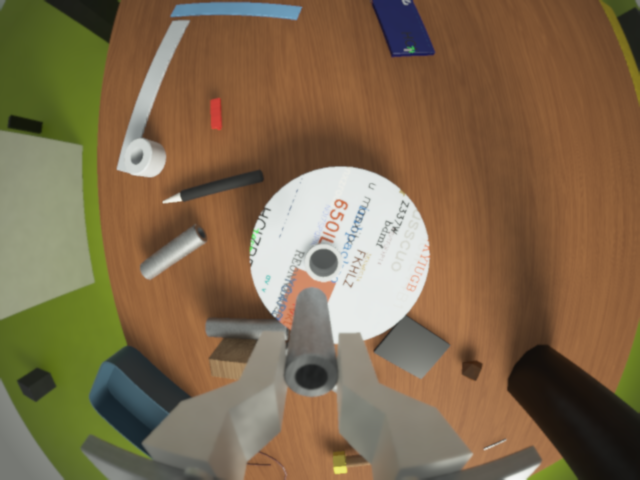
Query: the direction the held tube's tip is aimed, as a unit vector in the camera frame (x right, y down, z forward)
[-0.03, -0.13, 0.99]

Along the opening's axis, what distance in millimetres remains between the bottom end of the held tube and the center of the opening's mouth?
Hard to tell from nearly end-on: about 35 to 55 mm. A look from the side would help.

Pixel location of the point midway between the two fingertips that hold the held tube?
(311, 358)

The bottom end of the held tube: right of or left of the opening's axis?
Left

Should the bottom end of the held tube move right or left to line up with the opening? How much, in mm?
Right, 6.4 mm

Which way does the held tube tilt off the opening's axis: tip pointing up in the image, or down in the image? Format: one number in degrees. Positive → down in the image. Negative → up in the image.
-0.2

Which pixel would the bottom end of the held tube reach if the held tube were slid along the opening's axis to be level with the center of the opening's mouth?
(314, 281)

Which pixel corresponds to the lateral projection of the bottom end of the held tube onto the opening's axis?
(323, 278)

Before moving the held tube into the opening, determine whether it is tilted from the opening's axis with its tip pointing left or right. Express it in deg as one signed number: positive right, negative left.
-2.5

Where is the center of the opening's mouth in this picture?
(323, 262)

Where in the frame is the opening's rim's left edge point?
(308, 262)

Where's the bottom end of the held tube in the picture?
(311, 302)

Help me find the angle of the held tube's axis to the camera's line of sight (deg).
20.2°

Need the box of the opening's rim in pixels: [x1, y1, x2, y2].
[308, 248, 338, 277]

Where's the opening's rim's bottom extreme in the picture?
(323, 277)

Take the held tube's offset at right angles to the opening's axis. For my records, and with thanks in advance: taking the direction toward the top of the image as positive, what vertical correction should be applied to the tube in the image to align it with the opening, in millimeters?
+13.9 mm

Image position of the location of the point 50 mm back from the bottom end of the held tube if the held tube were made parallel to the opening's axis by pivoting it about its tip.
(305, 344)
